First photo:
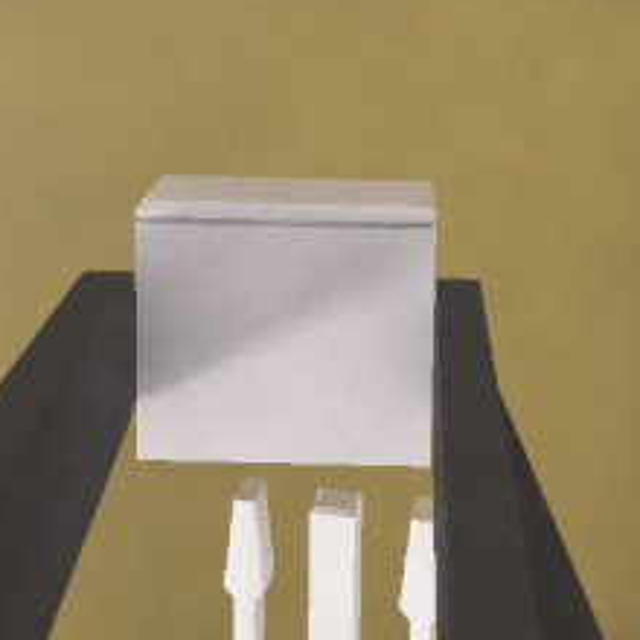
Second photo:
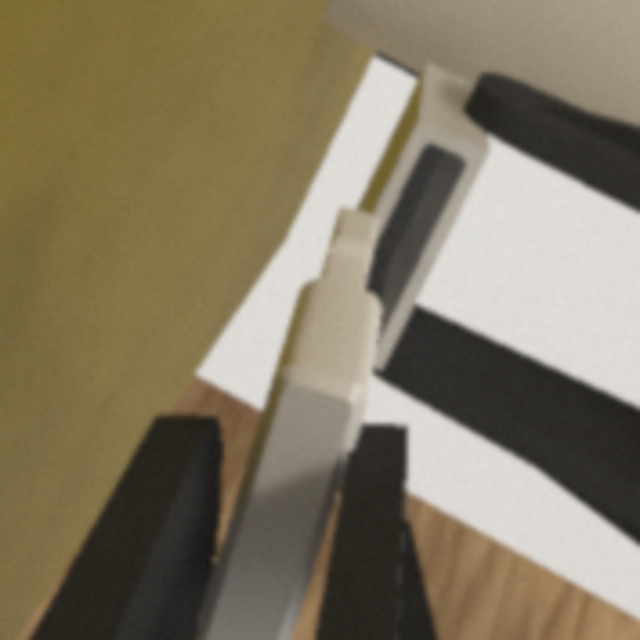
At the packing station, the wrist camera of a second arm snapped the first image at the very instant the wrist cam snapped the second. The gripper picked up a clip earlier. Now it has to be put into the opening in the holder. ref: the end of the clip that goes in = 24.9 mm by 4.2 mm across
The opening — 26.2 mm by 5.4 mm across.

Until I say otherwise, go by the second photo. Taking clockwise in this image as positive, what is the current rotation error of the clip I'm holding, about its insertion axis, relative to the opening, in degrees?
-8°

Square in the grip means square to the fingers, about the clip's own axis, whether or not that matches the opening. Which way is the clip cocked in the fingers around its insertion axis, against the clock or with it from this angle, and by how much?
With the clock, 15°

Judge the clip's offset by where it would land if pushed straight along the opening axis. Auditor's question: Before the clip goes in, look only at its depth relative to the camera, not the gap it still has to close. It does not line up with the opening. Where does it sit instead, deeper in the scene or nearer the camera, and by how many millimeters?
Deeper in the scene, 3 mm

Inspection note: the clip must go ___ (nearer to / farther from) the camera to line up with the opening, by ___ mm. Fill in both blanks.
Nearer to, 3 mm

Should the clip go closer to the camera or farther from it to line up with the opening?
Closer

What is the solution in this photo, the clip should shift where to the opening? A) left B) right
B

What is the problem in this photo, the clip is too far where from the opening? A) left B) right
A
